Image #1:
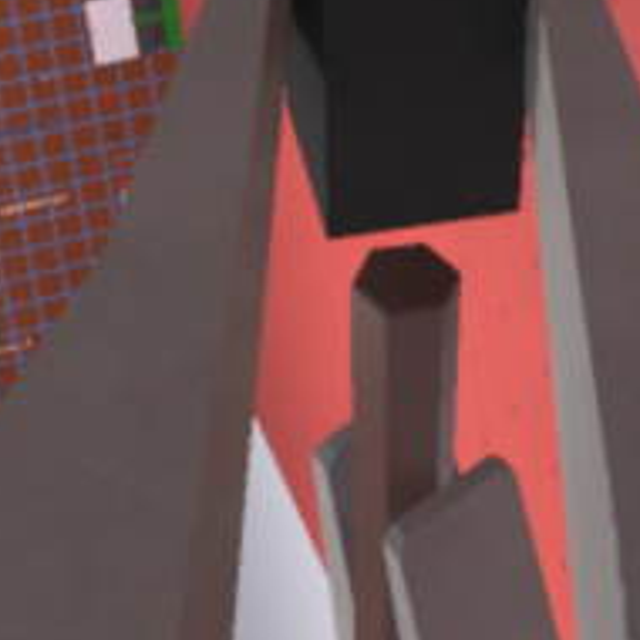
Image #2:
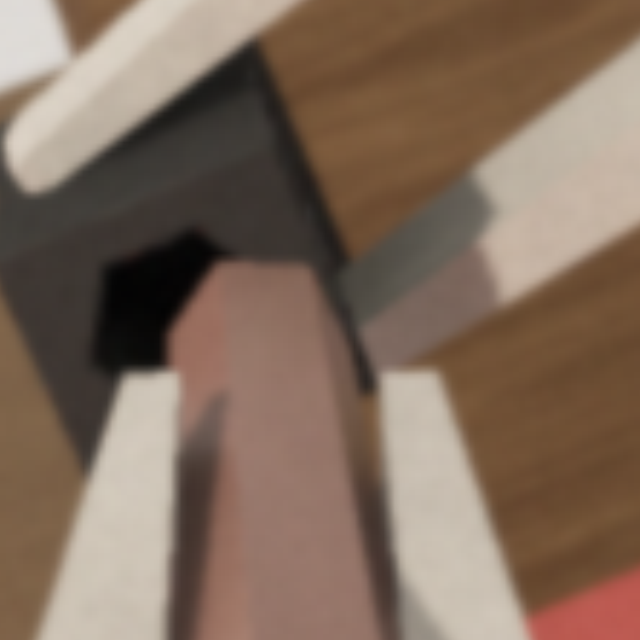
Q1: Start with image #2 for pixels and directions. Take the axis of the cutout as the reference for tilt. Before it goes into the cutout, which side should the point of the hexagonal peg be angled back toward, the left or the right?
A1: It should be angled back toward the left.
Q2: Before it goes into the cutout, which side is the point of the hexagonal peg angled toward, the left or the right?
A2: It's angled toward the right.
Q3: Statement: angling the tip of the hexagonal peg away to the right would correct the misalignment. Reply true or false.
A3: false
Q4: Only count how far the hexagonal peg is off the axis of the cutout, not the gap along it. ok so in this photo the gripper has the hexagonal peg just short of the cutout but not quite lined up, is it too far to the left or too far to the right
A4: too far to the right
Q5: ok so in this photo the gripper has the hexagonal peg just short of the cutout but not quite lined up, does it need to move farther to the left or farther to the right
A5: farther to the left
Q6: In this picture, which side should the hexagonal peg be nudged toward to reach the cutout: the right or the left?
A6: It should be nudged toward the left.
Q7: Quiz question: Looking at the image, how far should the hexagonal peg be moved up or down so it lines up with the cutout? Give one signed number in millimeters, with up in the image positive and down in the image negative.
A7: -2.2 mm
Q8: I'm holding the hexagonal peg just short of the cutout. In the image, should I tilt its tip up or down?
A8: Down
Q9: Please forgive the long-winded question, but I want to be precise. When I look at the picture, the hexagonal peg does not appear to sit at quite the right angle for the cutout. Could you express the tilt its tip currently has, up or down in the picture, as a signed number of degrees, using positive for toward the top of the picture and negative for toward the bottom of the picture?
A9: +2°
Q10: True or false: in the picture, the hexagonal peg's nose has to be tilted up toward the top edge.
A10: False
